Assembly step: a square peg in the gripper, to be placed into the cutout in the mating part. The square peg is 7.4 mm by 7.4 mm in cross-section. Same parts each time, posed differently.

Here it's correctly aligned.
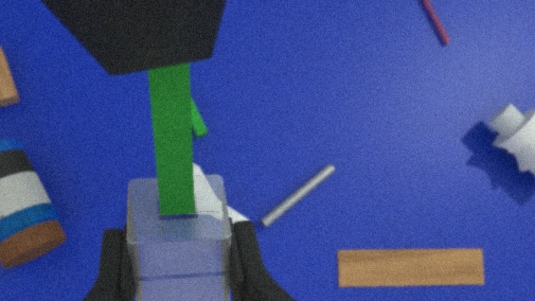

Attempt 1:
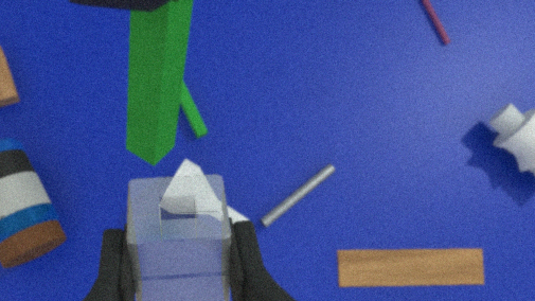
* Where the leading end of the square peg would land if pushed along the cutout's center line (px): [154, 189]

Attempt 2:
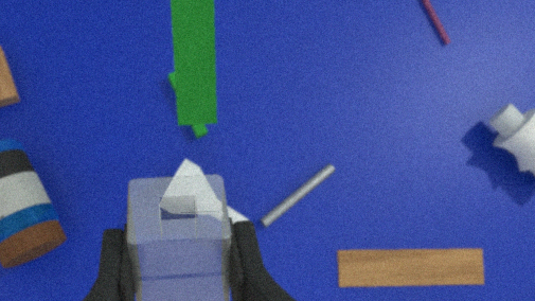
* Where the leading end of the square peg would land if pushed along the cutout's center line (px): [199, 204]

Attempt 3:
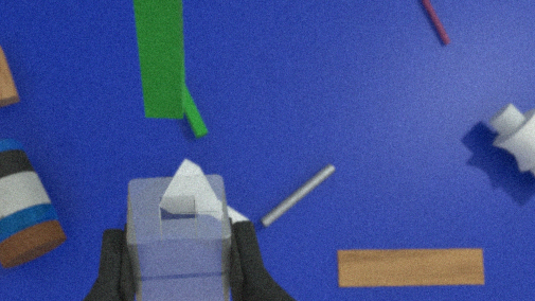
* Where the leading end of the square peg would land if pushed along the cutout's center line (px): [171, 192]

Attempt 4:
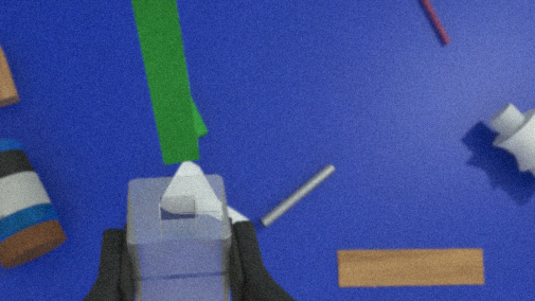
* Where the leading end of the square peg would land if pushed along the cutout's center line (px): [183, 199]

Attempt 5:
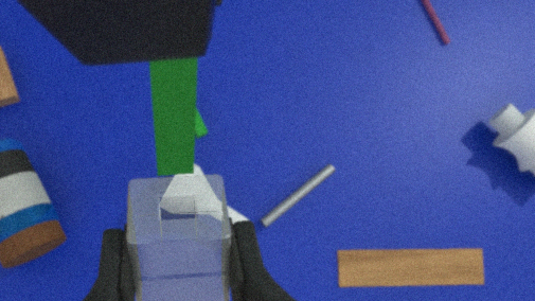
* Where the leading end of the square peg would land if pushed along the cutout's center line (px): [177, 206]

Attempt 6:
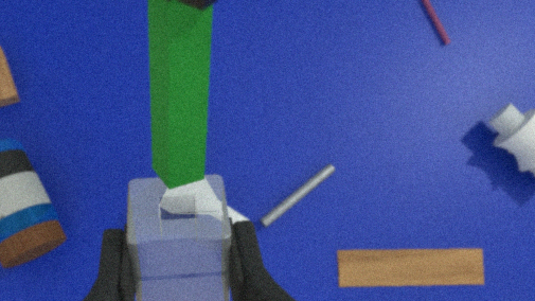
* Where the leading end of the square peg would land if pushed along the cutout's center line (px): [181, 236]

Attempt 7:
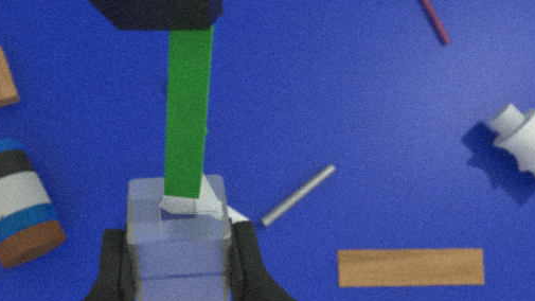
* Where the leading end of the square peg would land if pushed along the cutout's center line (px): [184, 208]
